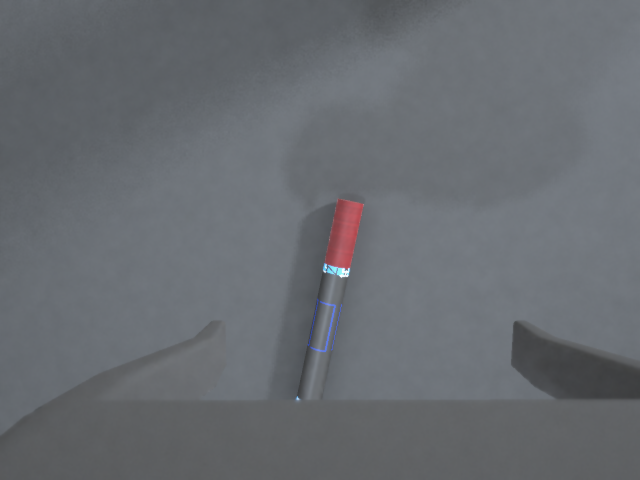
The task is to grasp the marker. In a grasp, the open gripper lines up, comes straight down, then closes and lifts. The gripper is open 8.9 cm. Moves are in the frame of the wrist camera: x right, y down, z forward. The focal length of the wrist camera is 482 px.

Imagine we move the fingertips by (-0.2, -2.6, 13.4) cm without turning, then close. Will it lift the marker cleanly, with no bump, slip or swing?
No.

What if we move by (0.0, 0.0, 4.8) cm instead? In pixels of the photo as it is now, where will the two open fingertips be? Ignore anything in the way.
(248, 318) and (465, 318)

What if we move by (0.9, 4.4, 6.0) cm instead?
(273, 415) and (477, 414)
